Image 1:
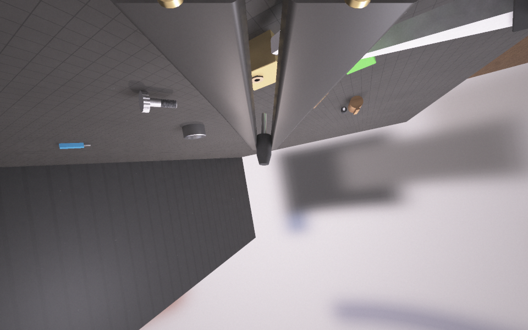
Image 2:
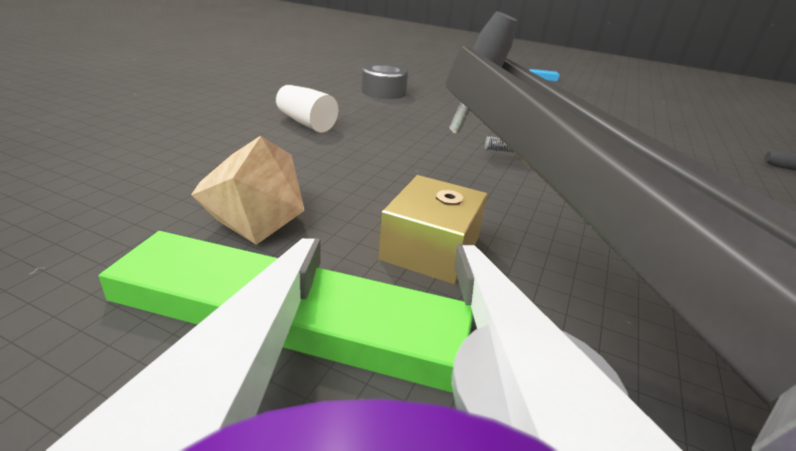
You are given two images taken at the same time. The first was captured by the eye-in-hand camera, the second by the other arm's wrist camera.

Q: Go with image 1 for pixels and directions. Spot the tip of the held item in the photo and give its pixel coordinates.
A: (264, 113)

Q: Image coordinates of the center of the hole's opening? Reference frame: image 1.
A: (257, 80)

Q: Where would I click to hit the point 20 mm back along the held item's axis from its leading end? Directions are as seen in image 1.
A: (264, 138)

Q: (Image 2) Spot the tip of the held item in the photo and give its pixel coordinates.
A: (453, 131)

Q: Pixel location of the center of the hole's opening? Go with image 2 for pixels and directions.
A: (449, 196)

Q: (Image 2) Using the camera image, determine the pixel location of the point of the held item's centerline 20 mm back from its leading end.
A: (478, 77)

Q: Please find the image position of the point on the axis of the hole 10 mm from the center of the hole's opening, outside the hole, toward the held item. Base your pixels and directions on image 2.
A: (453, 172)

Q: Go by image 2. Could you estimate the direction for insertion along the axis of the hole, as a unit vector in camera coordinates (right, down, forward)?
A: [-0.09, 0.85, 0.53]

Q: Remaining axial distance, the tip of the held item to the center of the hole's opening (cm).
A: 2.5 cm

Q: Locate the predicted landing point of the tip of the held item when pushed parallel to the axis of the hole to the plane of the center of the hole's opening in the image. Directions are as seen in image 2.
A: (444, 194)

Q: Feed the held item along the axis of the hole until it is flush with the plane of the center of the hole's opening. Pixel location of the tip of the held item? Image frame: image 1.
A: (258, 81)

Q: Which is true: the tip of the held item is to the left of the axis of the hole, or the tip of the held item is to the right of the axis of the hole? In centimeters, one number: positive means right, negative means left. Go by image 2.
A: -0.2

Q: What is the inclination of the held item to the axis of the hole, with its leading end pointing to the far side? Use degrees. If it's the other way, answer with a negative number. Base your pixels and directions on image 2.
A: +0.7

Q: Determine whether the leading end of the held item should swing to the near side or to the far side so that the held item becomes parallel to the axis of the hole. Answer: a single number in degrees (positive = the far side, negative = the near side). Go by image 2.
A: -0.7

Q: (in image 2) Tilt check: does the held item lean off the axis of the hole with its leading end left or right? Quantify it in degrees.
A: 15.2° left

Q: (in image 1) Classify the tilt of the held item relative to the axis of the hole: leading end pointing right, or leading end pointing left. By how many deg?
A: 9.1° right

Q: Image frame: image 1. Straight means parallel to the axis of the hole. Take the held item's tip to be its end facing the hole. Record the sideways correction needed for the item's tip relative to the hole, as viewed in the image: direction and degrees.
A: Left, 9.1°
